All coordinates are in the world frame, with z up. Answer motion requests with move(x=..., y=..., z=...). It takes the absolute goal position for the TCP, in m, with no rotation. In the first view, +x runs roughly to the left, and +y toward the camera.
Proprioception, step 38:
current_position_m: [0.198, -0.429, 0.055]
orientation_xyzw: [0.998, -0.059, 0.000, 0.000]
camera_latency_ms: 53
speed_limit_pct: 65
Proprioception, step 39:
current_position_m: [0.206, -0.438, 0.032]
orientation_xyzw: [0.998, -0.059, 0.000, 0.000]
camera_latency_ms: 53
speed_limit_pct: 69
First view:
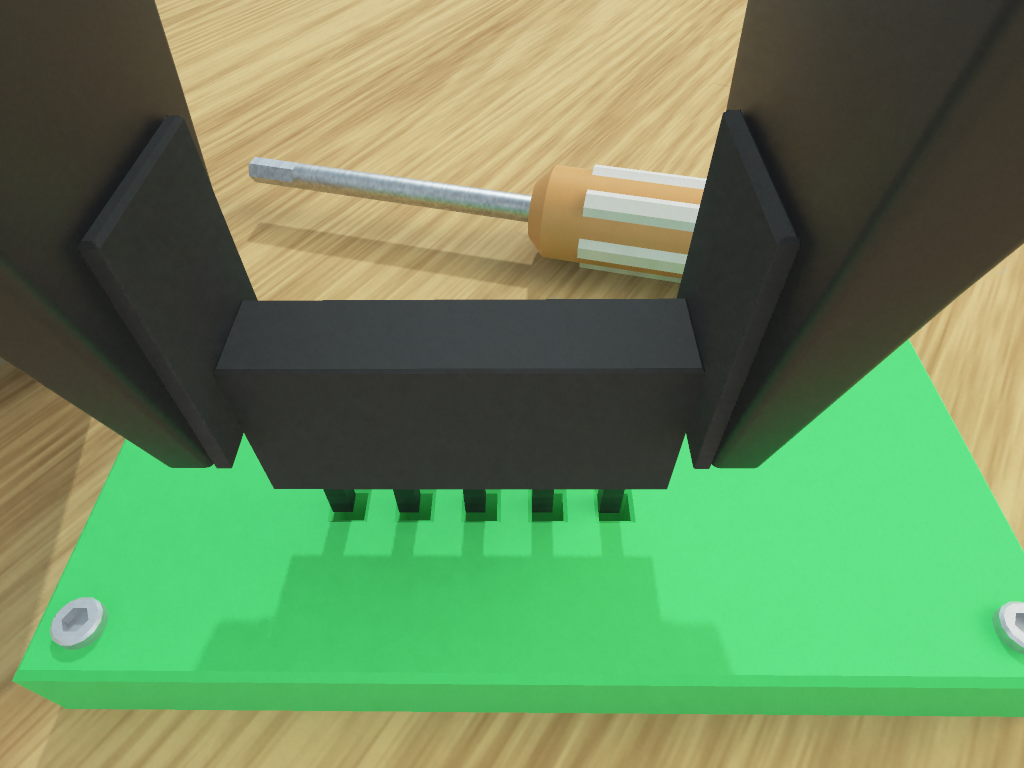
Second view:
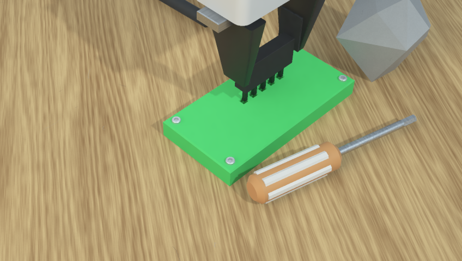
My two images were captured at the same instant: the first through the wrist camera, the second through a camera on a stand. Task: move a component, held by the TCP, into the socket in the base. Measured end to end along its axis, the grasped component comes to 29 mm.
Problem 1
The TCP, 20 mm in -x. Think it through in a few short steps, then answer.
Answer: Now at [0.206, -0.438, 0.032]
Move by [-0.020, 0.000, 0.000]
x: 0.206 - 0.020 = 0.186
y: -0.438 + 0.000 = -0.438
z: 0.032 + 0.000 = 0.032
=> move(x=0.186, y=-0.438, z=0.032)
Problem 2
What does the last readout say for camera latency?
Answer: 53 ms
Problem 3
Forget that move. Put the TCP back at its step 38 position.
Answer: move(x=0.198, y=-0.429, z=0.055)
